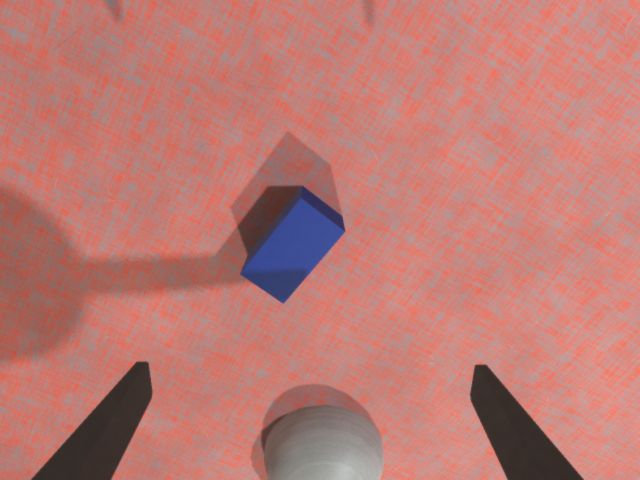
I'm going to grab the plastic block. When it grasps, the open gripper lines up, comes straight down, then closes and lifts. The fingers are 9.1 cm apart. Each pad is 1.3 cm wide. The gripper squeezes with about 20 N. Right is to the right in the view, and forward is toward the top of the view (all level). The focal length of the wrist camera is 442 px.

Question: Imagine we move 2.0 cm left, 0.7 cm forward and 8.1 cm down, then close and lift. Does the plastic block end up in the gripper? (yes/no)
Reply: yes

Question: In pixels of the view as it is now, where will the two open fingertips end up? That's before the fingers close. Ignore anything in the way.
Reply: (167, 250) and (369, 252)
